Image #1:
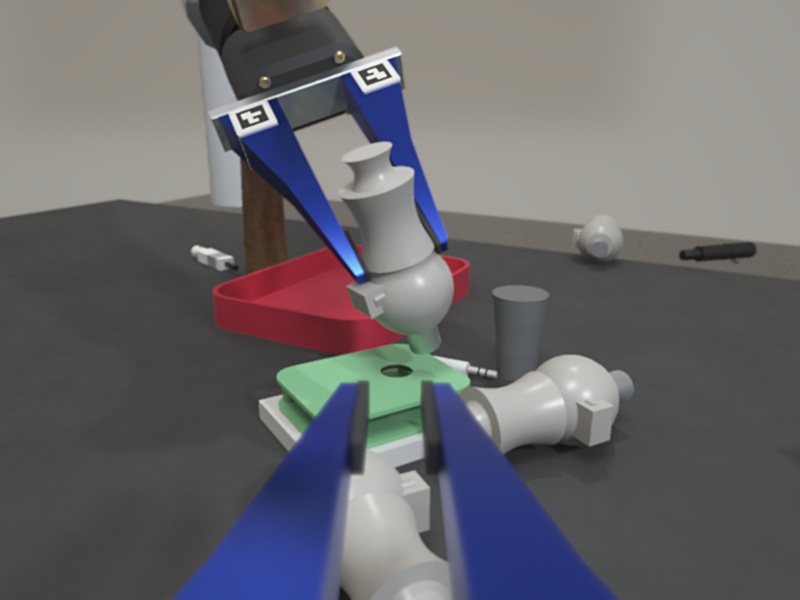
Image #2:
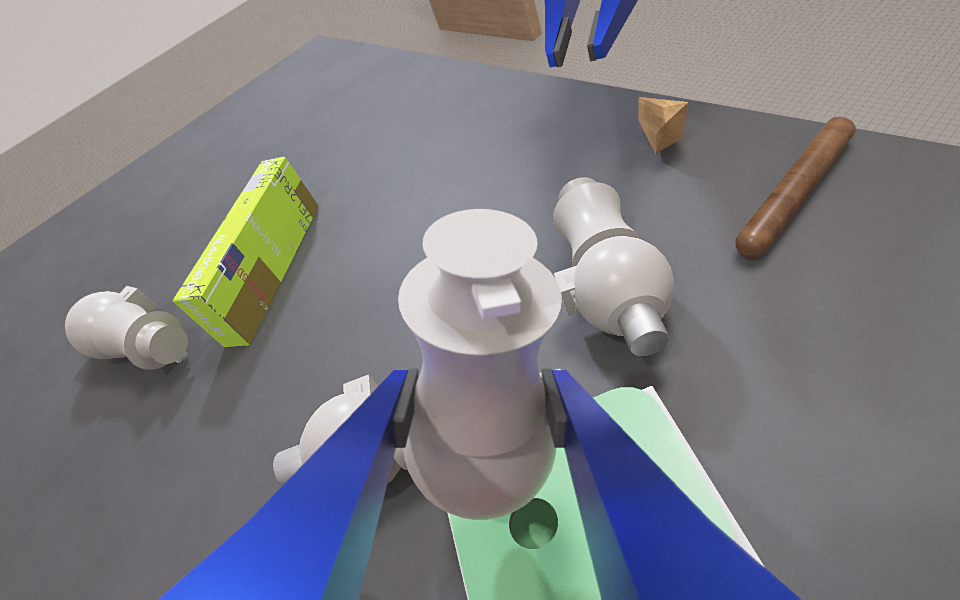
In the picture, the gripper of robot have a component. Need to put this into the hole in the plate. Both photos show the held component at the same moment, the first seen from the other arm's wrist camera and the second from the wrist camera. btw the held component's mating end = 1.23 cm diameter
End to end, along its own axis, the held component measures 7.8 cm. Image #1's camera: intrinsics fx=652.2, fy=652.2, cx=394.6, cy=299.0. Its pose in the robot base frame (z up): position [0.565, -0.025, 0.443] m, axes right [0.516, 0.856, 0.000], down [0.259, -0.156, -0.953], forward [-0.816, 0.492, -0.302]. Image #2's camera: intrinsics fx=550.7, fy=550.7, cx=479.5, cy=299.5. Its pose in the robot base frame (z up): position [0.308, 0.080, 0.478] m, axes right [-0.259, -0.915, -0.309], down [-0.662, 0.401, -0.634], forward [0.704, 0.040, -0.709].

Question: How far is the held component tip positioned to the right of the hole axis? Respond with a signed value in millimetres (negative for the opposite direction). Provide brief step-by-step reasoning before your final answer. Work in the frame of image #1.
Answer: Tip at [425, 345], hole at [396, 370]
Gap along the axis ≈ 11.0 mm
Pushed straight in, it lands at [425, 371]
Its miss has a component of 28.8 px to the right
Scale that way ≈ 2.57 px/mm
Offset = 28.8 / 2.57 = 11.2 mm
=> 11.2
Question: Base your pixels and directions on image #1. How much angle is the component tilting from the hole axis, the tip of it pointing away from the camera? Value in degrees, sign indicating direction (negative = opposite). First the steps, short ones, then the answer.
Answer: If it were straight, the component would be seen about 68° from end-on
It's seen about 58° from end-on
Its top leans 68 - 58 = 10° nearer to the camera, so its tip points further from the camera
=> 10
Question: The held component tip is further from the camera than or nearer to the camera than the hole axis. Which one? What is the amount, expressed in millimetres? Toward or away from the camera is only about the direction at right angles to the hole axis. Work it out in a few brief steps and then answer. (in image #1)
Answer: Image #1: tip at [425, 345], hole at [396, 370]
Image #2: tip at [479, 496], hole at [533, 522]
Let g be the gap along the axis, d the offset away from image #1's camera, and s the offset to the right in image #1
s ≈ 11.2 mm
In image #1 it looks 9.7 mm out along the axis: 0.91 g + 0.4 d - 0.01 s = 9.7
In image #2 it looks 12.3 mm out along the axis: 0.39 g - 0.61 d + 0.68 s = 12.3
Solving: g = 11.1 mm, d = -0.6 mm
=> Nearer, 0.6 mm
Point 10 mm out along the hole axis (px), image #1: [396, 347]
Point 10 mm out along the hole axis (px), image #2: [523, 508]
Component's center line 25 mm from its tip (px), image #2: [479, 439]
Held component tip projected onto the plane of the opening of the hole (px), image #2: [492, 512]
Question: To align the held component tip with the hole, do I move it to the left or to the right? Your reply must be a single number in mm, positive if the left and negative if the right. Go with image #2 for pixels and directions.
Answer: -10.6
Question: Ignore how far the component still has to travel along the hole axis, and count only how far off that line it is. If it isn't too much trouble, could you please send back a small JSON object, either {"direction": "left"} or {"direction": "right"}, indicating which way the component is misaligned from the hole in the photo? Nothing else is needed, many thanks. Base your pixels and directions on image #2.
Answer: {"direction": "left"}
